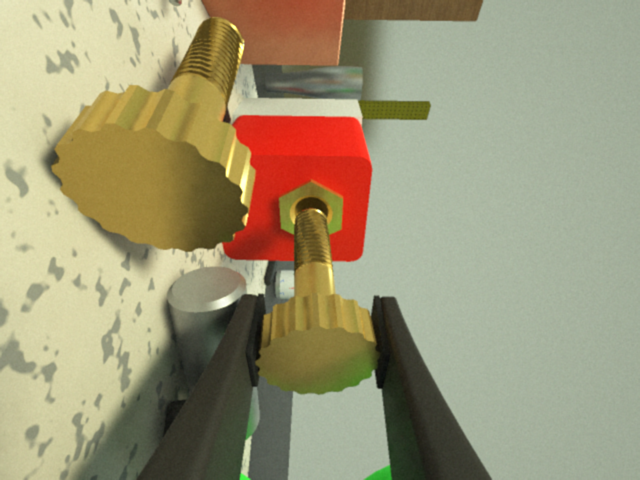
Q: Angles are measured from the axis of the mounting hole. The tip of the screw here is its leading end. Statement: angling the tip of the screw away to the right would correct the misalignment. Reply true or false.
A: true
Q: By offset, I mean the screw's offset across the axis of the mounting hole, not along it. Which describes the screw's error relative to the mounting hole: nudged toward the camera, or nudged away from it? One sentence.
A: It's nudged toward the camera.
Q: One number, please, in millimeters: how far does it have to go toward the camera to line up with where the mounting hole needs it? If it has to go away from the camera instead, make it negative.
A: -3 mm
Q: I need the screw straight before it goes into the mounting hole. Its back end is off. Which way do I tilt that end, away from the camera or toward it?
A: Toward the camera.
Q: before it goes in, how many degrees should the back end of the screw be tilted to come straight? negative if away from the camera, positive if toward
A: +3°
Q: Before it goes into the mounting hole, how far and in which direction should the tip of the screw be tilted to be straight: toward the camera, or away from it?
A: 3° away from the camera
